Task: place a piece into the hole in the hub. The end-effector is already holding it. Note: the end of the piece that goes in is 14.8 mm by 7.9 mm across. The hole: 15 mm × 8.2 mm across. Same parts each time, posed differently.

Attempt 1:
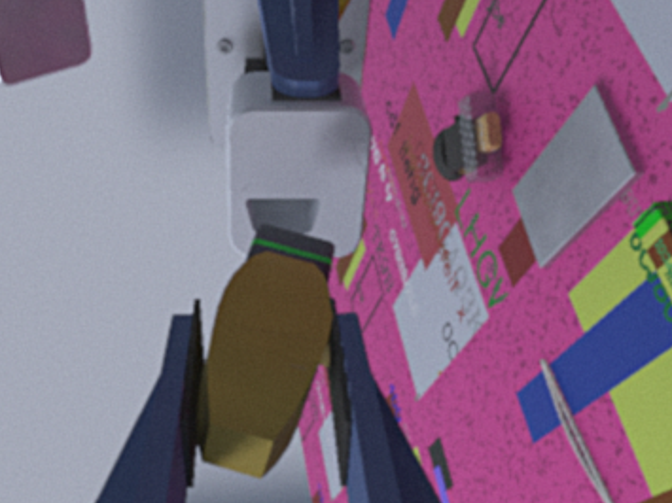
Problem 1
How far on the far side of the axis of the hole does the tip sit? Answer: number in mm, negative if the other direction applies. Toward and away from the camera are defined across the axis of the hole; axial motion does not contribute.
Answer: -0.3

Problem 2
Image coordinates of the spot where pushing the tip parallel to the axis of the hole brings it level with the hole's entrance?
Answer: [290, 214]

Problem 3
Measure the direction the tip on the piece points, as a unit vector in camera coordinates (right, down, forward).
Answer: [0.20, -0.57, 0.80]

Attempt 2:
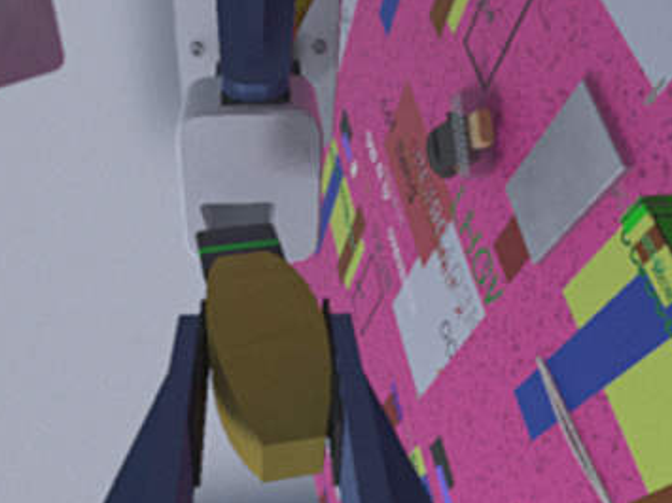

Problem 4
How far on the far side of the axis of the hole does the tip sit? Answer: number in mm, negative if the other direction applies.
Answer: -1.9

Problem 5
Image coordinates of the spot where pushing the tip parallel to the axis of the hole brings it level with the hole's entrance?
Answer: [236, 212]

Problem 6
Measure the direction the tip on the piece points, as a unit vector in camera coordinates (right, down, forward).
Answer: [-0.17, -0.62, 0.76]

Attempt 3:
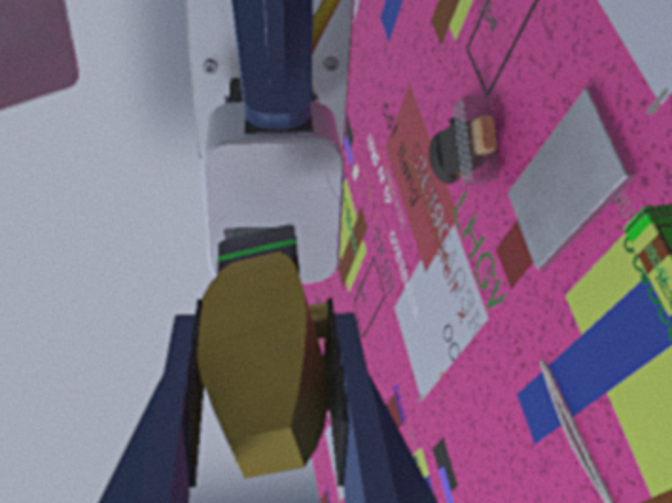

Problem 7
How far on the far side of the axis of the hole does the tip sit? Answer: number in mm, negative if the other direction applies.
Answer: -6.4

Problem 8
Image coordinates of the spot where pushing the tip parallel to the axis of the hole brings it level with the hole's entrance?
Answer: [260, 217]

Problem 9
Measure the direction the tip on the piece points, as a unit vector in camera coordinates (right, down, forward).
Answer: [0.00, -0.58, 0.82]

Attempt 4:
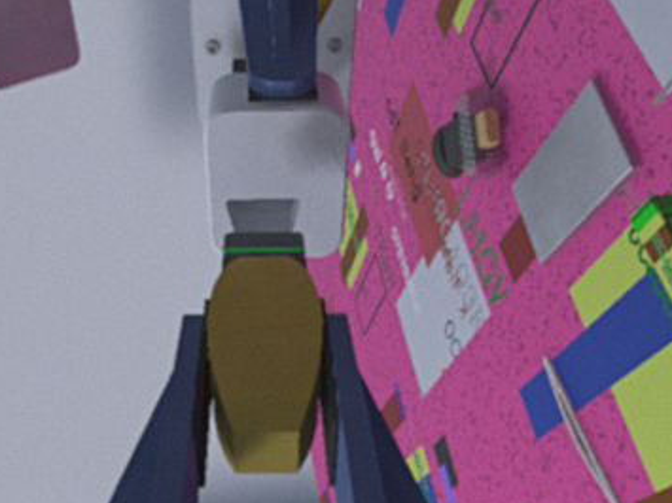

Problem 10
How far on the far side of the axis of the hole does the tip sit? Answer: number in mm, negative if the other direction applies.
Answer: 0.0

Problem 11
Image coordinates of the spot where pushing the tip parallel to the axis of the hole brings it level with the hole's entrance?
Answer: [263, 216]

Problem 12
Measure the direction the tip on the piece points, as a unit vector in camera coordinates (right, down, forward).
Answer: [0.01, -0.57, 0.82]

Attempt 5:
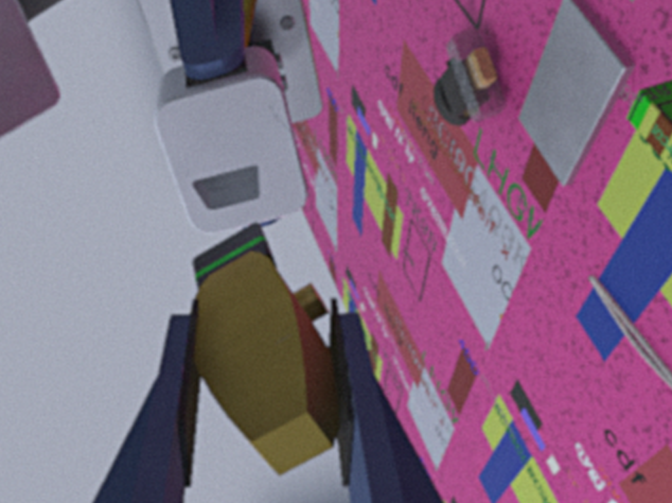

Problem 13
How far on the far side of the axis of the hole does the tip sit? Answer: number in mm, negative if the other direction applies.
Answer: 0.1

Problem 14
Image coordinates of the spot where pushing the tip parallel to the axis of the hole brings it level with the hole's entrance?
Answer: [229, 189]

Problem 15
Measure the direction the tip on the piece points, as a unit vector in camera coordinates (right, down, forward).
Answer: [-0.17, -0.53, 0.83]

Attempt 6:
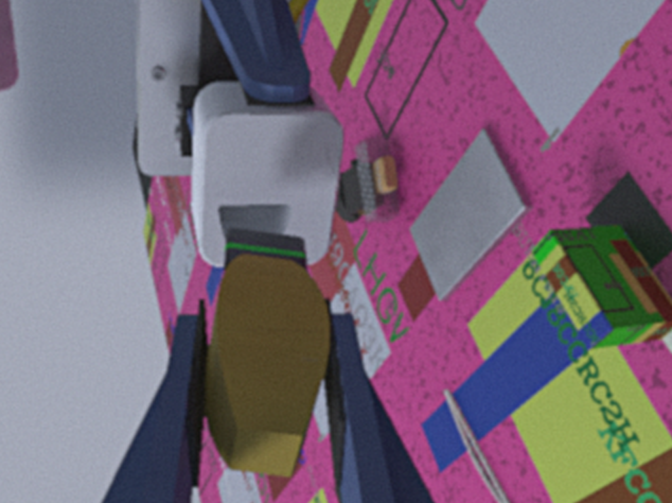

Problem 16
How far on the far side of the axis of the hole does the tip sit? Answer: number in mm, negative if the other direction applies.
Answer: -0.1

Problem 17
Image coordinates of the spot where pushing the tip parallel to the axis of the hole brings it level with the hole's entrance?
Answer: [254, 222]

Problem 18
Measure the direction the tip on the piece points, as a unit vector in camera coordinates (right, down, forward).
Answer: [0.01, -0.57, 0.82]

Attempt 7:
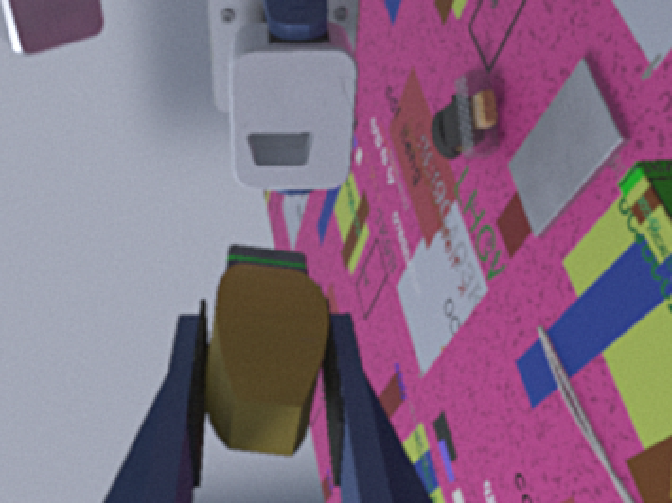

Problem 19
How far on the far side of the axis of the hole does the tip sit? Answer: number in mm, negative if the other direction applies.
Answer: 6.7

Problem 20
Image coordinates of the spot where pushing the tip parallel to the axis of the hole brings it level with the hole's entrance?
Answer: [263, 177]

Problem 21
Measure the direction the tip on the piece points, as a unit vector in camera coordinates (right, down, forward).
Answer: [0.02, -0.43, 0.90]
